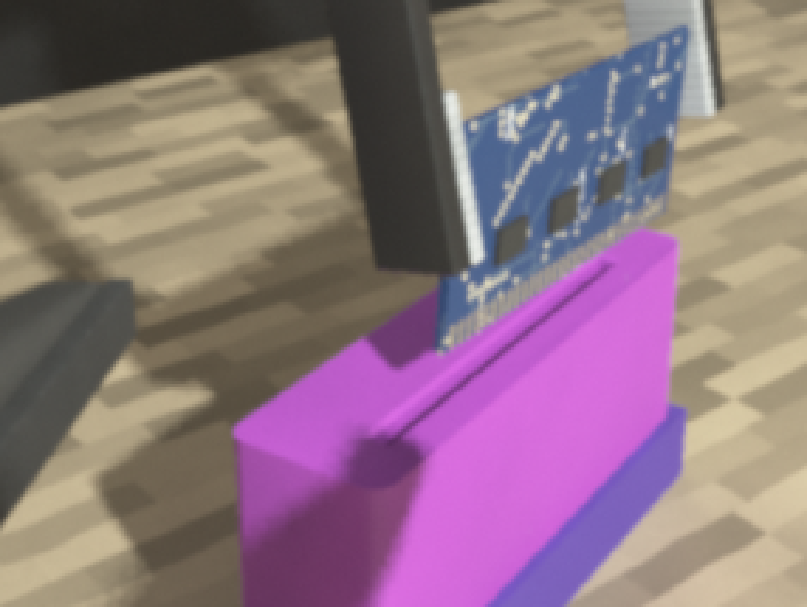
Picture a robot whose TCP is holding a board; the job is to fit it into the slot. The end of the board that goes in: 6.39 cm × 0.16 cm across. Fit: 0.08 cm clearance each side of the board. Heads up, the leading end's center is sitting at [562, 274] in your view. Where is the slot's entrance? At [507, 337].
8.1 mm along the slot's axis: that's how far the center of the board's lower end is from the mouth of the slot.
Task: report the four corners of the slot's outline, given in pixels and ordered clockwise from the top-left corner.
[369, 434], [600, 254], [616, 259], [388, 441]
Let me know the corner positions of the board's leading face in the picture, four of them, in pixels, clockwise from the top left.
[438, 349], [653, 211], [661, 214], [447, 353]
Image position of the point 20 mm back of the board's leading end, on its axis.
[576, 154]
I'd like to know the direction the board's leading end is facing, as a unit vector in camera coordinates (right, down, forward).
[-0.11, 0.93, 0.36]
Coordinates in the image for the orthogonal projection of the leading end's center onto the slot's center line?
[508, 289]
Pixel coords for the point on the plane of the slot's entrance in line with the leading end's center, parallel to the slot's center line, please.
[559, 321]
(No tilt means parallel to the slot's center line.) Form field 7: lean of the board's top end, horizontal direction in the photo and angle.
Right, 4°
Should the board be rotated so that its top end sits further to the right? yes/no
no
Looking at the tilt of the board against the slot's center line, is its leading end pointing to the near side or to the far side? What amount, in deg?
0°
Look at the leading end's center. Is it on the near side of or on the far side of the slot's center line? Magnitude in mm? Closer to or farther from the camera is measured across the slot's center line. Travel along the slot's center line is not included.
5.3 mm to the far side
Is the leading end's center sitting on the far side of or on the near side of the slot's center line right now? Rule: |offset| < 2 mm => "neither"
far side
